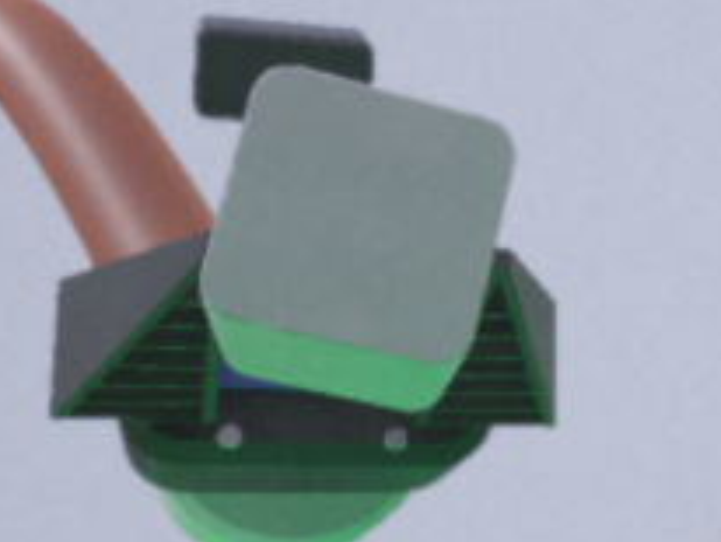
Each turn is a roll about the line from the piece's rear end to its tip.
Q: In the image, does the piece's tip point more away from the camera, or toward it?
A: toward

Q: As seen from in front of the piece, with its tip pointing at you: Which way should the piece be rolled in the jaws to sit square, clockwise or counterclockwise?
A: counterclockwise
